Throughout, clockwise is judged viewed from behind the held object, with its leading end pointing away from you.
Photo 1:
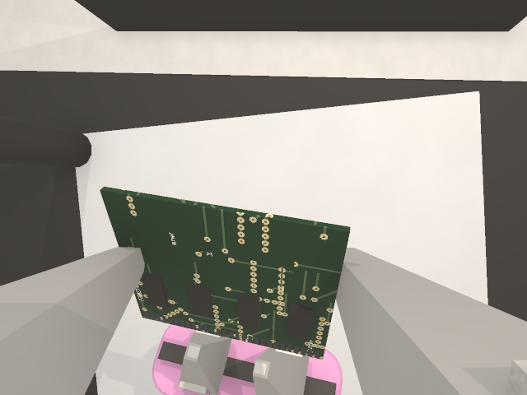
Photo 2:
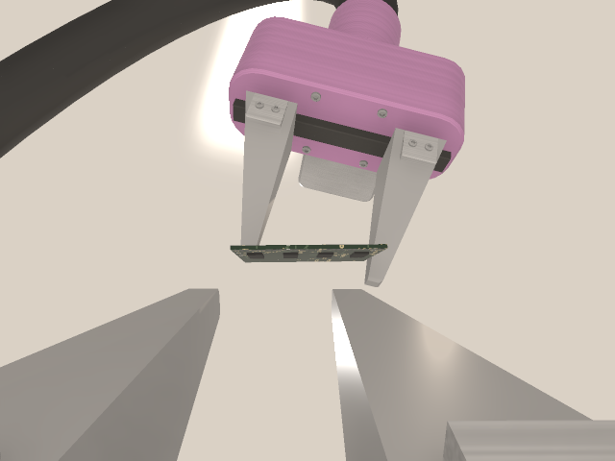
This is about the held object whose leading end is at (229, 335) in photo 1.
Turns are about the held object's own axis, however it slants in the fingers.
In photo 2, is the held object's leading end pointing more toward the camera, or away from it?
Toward
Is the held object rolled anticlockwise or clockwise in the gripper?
Clockwise
